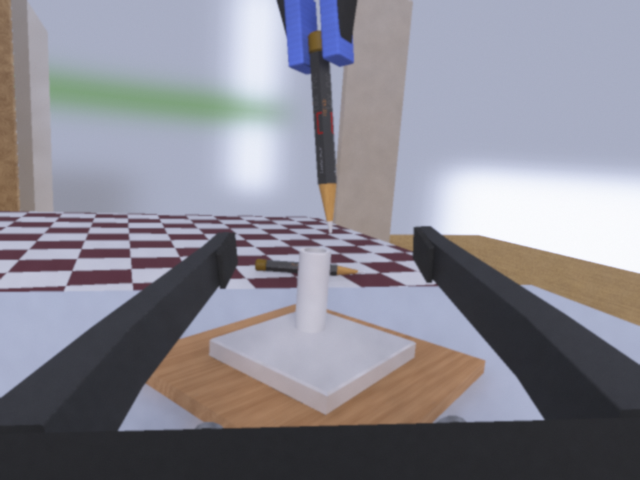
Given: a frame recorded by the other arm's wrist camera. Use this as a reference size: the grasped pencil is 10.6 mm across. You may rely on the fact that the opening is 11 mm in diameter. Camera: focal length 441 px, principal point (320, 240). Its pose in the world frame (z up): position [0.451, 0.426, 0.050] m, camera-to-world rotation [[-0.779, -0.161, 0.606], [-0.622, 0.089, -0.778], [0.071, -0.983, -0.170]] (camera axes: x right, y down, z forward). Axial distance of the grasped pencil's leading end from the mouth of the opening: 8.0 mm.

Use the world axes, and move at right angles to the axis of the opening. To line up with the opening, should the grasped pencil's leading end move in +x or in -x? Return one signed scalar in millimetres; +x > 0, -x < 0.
+2.0
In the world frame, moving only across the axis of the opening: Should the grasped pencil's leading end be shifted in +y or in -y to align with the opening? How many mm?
+y, 8.6 mm
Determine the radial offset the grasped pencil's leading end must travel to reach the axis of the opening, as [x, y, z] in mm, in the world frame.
[2.0, 8.6, 0.0]
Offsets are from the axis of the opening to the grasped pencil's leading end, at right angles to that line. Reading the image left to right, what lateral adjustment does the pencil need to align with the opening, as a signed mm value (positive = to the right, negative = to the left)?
-6.8 mm
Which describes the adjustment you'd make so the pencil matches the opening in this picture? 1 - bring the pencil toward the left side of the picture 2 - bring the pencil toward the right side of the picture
1
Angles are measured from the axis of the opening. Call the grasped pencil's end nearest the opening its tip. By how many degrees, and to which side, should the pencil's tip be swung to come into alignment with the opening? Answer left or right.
8 degrees, left
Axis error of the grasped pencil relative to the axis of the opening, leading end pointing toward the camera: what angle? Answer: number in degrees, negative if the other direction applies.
+5
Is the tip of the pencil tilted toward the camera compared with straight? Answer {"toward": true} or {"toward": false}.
{"toward": true}
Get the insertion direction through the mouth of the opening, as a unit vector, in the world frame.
[0.00, 0.00, -1.00]
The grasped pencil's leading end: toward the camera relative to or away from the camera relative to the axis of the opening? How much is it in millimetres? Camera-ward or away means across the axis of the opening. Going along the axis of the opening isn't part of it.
Can't tell exactly from this view: somewhere between 0.0 mm and 12.0 mm away. I'd look again from closer, or from another side.
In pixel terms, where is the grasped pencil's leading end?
(330, 233)
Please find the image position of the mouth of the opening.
(315, 250)
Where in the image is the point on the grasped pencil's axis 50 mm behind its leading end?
(324, 131)
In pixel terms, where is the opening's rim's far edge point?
(315, 248)
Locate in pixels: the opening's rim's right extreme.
(326, 251)
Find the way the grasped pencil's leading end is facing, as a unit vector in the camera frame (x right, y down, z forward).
[0.06, 1.00, 0.08]
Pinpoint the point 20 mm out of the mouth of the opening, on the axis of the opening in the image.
(318, 209)
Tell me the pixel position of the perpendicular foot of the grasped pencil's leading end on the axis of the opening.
(316, 234)
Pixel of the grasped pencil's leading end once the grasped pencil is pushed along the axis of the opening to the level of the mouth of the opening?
(329, 249)
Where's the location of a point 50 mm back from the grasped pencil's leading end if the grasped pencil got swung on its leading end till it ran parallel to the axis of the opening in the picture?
(338, 130)
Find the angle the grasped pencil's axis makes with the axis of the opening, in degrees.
9°
